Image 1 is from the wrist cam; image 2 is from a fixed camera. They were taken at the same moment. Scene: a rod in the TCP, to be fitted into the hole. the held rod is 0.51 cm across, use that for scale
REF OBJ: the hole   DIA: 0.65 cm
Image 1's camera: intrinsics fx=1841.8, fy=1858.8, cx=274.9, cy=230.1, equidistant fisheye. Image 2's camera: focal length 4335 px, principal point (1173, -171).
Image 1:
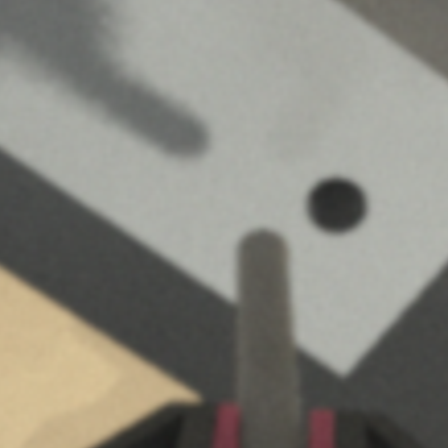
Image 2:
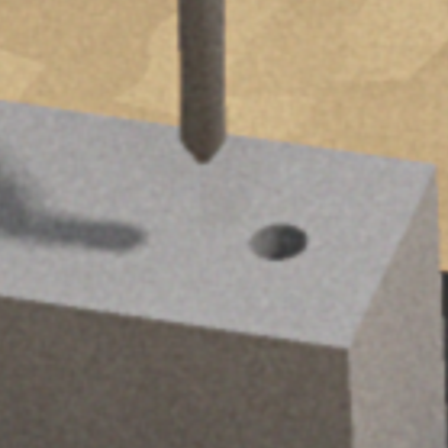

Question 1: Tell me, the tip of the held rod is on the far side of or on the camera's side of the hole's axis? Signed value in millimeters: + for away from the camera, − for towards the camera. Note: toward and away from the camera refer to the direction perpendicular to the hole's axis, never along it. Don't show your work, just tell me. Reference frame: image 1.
-2.2
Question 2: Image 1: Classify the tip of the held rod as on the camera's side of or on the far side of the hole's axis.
Camera's side
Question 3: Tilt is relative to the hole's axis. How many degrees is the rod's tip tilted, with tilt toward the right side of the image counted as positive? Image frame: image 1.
-3°
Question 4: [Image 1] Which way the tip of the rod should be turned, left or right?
It should be turned to the right.
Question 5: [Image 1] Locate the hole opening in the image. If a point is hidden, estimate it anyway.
(336, 205)
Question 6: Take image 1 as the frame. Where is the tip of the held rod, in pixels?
(261, 238)
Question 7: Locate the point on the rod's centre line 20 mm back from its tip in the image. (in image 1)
(265, 343)
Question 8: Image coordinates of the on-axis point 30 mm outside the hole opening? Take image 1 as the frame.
(335, 362)
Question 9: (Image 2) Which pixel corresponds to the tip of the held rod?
(203, 160)
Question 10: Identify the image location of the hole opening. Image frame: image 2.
(278, 242)
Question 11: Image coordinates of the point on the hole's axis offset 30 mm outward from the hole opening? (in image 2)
(265, 26)
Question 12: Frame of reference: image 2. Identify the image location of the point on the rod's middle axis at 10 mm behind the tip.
(202, 85)
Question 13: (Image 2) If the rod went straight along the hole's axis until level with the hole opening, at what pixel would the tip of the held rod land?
(209, 245)
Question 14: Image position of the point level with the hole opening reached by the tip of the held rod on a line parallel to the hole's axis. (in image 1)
(266, 182)
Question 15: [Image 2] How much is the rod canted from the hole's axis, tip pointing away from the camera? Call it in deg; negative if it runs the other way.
-2
